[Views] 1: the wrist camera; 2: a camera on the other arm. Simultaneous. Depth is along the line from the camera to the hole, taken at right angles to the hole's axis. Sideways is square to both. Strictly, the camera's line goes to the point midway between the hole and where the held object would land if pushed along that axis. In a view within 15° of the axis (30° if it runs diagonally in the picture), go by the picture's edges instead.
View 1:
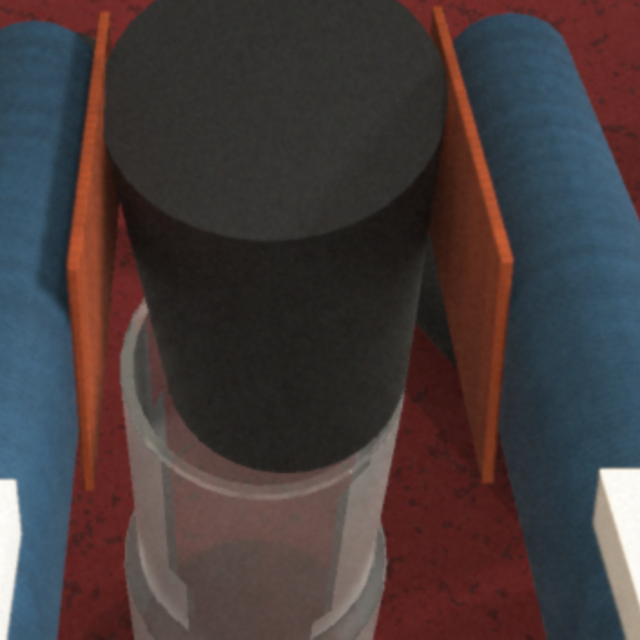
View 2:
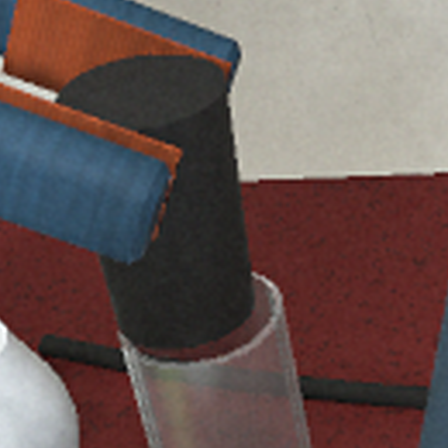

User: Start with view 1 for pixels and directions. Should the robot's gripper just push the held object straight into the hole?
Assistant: No. Swing the held object's back end 3.1 degrees right, pivoting on its tip. Move the held object 2.3 mm left and 1.2 mm away from the camera. Then push it straight in.
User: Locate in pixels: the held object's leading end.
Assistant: (286, 359)
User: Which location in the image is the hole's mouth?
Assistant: (263, 362)
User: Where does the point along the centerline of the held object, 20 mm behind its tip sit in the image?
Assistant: (280, 258)
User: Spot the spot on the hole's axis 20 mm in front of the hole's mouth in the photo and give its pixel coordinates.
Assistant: (267, 264)
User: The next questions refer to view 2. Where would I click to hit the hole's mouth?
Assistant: (201, 314)
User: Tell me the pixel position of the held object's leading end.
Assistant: (187, 308)
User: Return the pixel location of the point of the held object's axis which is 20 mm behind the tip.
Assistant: (168, 217)
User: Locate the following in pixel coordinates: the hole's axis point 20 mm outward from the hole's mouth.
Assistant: (180, 228)
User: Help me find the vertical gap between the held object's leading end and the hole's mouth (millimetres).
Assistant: 3.2
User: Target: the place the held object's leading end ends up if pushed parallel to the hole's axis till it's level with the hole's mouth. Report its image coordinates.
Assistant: (190, 322)
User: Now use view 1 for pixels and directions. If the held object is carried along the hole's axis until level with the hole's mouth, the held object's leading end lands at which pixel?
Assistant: (285, 374)
